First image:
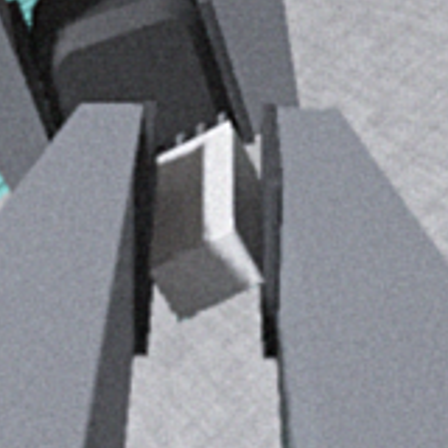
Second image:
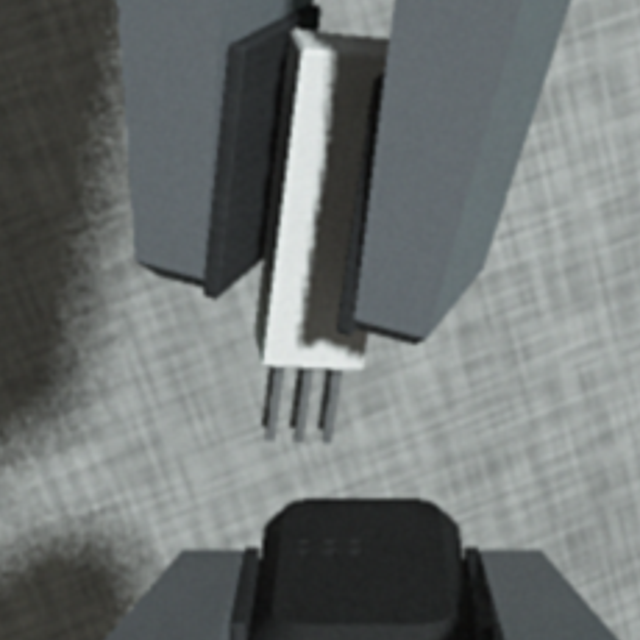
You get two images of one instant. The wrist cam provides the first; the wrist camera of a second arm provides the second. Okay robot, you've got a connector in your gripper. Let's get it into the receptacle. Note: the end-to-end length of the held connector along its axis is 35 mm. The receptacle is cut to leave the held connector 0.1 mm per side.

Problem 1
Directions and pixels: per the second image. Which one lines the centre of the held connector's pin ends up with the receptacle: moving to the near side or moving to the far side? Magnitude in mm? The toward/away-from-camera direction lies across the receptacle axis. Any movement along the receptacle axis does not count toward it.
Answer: Far side, 8 mm
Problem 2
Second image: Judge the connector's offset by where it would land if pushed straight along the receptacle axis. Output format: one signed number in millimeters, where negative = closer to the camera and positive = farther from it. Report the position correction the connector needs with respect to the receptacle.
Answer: 8
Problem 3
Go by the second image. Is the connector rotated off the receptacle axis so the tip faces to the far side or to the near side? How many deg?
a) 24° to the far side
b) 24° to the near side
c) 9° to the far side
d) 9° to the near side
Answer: c
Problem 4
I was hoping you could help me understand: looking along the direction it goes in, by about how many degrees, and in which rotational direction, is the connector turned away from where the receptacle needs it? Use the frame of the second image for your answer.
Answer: 11° counterclockwise
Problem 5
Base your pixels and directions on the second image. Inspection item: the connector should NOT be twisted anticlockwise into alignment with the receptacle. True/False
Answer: True
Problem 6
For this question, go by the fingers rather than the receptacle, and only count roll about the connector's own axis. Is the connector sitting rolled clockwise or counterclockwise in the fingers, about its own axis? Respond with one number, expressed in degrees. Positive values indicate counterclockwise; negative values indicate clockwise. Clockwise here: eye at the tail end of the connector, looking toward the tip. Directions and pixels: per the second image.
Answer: 29
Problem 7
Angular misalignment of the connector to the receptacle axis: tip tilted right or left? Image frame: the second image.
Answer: Left
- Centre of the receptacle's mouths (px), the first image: (185, 151)
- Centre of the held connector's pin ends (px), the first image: (207, 137)
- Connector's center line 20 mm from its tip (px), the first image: (206, 210)
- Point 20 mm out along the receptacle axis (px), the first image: (214, 234)
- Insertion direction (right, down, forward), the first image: [-0.16, -0.37, 0.91]
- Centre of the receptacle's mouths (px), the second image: (330, 547)
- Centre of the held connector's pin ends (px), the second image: (296, 433)
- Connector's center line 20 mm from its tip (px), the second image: (325, 222)
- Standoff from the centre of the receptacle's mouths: 15 mm
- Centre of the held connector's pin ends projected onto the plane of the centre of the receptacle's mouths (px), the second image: (298, 583)
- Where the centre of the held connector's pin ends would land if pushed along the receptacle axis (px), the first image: (186, 82)
